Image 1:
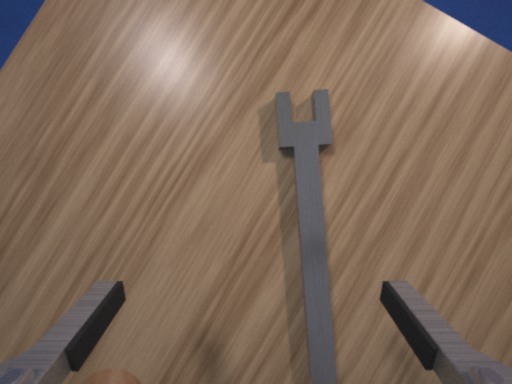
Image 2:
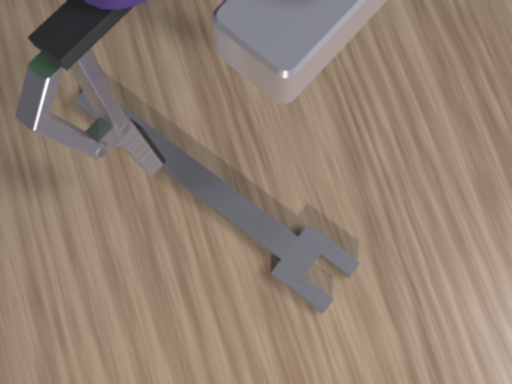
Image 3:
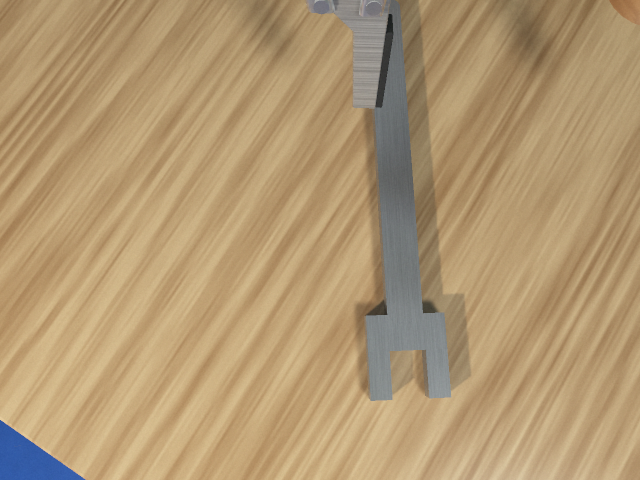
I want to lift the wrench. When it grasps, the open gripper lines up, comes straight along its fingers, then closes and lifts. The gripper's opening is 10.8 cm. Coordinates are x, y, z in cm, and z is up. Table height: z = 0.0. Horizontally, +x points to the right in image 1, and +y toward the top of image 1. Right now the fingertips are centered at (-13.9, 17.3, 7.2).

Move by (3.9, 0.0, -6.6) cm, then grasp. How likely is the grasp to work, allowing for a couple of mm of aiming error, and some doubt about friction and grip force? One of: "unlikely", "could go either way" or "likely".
likely

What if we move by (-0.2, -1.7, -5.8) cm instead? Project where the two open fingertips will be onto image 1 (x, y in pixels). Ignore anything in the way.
(166, 285) and (334, 285)

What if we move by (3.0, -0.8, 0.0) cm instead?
(195, 309) and (450, 308)

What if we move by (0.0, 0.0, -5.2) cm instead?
(166, 261) and (339, 261)

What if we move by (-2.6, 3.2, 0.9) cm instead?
(46, 215) and (323, 215)

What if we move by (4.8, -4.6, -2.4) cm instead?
(242, 365) and (452, 365)

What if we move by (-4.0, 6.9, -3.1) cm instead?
(81, 143) and (278, 144)

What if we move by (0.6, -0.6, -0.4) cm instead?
(142, 299) and (389, 299)

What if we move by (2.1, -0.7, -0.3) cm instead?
(177, 304) and (424, 304)
